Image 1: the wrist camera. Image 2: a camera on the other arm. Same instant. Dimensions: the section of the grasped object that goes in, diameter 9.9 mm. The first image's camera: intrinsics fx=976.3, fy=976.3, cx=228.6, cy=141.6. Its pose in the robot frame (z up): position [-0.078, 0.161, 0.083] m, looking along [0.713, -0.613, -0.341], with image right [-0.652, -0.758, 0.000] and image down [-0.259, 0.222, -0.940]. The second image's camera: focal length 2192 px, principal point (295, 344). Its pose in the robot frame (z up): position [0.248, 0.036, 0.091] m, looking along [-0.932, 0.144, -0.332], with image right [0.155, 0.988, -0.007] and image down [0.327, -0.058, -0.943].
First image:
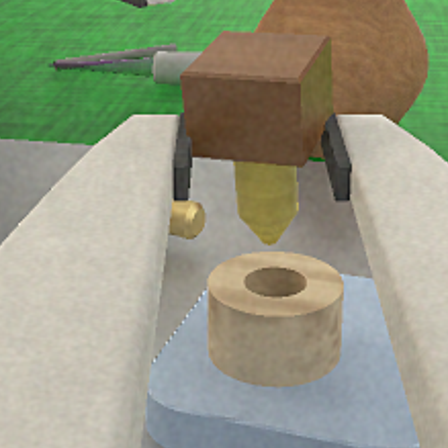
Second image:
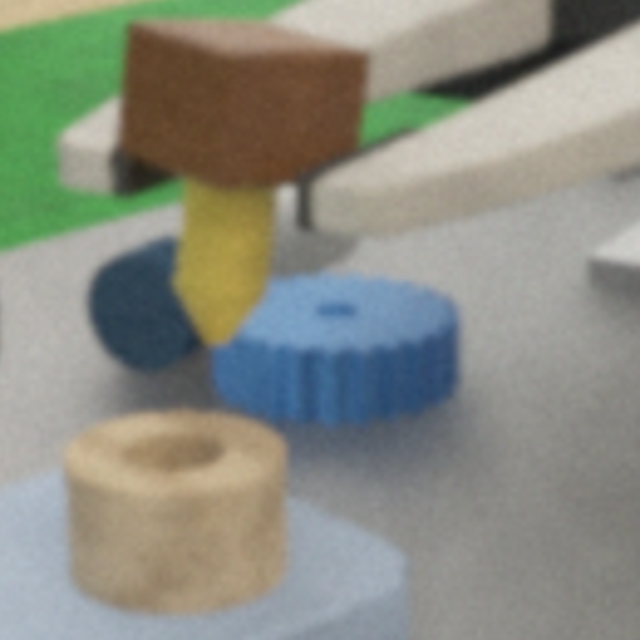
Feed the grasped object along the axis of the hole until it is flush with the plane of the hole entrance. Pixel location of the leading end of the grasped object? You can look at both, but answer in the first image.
(269, 299)
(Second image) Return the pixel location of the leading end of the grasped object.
(215, 342)
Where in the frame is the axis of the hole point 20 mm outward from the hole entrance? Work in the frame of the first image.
(277, 175)
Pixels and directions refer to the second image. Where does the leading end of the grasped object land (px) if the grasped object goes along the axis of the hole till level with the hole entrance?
(217, 436)
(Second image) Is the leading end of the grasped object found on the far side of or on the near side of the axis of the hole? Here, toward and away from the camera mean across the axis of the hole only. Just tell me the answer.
Far side
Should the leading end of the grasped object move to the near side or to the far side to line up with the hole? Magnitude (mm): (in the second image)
4.3 mm to the near side
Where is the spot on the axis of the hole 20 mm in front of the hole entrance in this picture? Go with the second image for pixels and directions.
(170, 272)
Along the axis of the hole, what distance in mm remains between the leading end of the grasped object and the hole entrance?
10.8 mm
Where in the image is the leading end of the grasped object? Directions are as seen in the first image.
(269, 241)
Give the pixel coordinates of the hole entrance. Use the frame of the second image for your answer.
(175, 451)
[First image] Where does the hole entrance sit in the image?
(275, 281)
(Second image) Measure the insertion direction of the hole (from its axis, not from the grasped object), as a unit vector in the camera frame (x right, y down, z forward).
[0.01, 0.94, 0.33]
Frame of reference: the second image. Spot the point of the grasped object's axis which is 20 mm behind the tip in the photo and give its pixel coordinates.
(235, 159)
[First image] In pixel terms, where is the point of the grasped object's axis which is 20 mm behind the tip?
(262, 131)
